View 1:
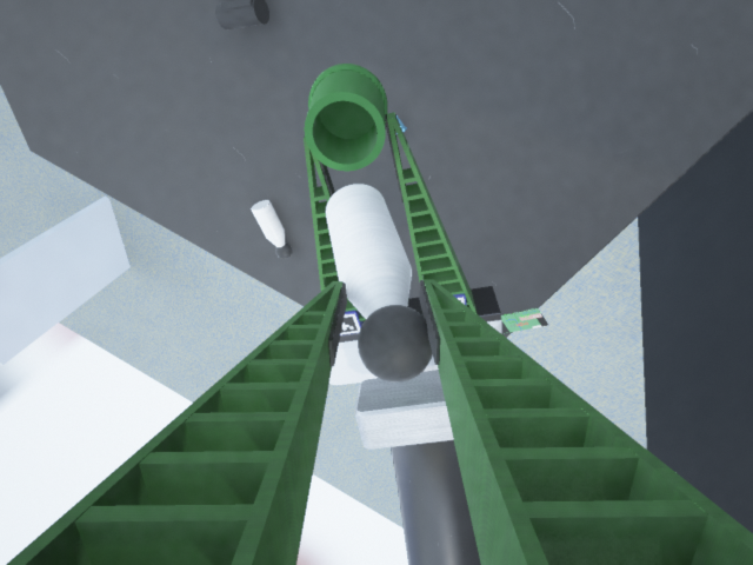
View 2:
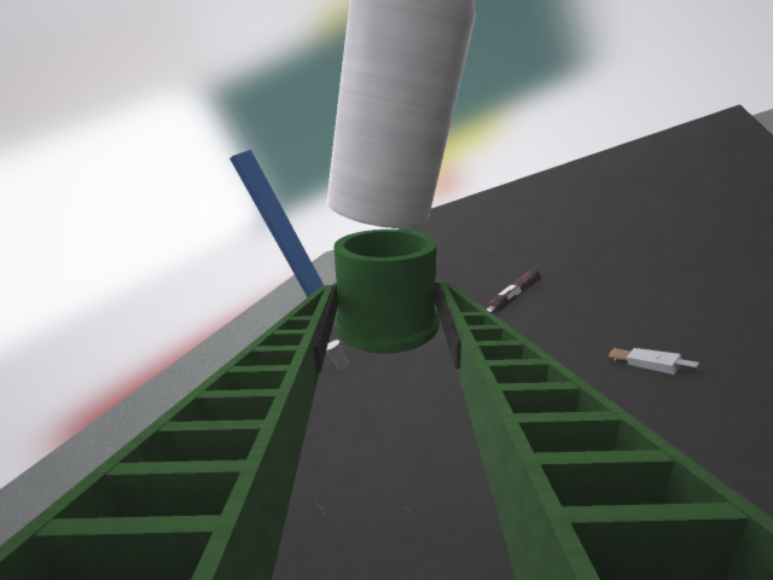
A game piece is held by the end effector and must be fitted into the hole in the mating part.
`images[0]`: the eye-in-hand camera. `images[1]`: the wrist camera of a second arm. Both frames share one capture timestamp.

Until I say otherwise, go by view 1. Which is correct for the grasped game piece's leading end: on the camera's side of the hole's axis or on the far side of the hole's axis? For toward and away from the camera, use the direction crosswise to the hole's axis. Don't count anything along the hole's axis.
Far side
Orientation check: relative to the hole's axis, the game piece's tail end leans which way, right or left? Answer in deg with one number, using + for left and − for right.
-11
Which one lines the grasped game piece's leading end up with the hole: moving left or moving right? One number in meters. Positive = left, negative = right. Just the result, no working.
+0.0068
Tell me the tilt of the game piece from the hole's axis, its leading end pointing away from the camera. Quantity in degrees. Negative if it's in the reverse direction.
+2
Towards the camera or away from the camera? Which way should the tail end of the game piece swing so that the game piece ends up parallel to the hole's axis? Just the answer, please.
Away
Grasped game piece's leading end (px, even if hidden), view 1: [355, 210]
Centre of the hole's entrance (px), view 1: [344, 134]
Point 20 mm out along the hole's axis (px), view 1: [341, 159]
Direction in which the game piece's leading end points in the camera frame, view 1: [-0.20, -0.68, 0.70]
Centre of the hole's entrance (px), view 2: [385, 243]
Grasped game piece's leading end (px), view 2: [377, 211]
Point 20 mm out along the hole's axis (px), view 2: [383, 174]
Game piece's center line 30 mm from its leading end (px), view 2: [403, 64]
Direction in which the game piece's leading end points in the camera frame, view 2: [-0.18, 0.88, 0.44]
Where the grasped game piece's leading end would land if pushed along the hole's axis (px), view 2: [379, 273]
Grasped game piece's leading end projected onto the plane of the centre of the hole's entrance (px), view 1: [357, 189]
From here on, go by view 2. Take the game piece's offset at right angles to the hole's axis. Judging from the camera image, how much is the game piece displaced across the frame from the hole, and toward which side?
1.6 mm toward the left
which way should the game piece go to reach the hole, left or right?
right
